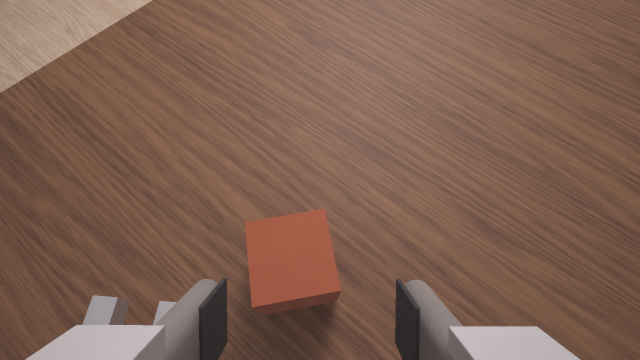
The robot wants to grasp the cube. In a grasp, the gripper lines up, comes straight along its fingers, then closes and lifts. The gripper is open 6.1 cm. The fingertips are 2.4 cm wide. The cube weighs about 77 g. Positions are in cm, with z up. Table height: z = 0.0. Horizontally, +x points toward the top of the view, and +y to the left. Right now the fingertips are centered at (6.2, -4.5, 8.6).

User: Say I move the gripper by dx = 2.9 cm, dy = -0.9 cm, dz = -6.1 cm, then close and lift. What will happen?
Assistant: A finger hits the cube on the way in.

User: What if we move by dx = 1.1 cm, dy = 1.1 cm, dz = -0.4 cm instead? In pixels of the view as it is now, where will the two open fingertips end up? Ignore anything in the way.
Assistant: (204, 281) and (361, 282)

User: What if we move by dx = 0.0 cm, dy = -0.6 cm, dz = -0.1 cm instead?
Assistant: (244, 310) and (411, 310)

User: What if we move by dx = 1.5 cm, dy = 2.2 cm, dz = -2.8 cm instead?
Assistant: (199, 280) and (332, 280)

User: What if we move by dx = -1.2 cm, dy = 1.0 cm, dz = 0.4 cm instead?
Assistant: (189, 346) and (371, 347)
